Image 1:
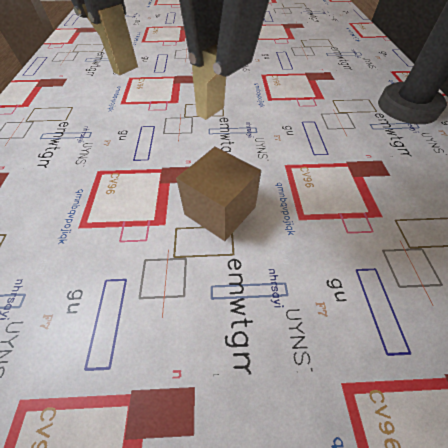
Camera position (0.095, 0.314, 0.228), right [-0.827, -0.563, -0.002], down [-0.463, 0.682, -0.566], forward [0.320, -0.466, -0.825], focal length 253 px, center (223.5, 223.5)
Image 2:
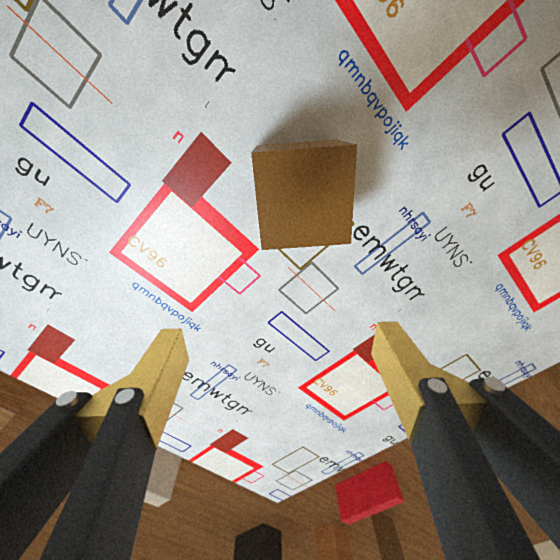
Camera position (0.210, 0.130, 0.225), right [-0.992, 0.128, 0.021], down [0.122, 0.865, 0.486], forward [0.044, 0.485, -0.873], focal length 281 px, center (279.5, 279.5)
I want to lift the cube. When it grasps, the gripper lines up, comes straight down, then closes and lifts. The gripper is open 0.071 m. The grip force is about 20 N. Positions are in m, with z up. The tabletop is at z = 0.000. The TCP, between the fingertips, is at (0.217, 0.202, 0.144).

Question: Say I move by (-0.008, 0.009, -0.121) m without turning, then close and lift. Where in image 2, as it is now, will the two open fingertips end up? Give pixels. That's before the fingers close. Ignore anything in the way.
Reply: (242, 244) and (335, 241)

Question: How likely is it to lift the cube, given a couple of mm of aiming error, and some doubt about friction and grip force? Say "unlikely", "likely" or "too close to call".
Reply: unlikely

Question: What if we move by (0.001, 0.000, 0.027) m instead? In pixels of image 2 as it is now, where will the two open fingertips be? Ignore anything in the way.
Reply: (157, 408) and (399, 400)

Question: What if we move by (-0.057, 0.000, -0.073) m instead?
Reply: (313, 249) and (431, 245)

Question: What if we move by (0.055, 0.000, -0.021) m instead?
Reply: (80, 326) and (238, 321)

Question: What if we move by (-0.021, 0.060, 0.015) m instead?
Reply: (263, 469) and (428, 463)

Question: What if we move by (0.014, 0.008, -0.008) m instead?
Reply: (164, 349) and (333, 344)

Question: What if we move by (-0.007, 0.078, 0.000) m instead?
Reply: (243, 457) and (381, 452)

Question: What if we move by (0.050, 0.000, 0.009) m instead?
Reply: (41, 378) and (241, 372)
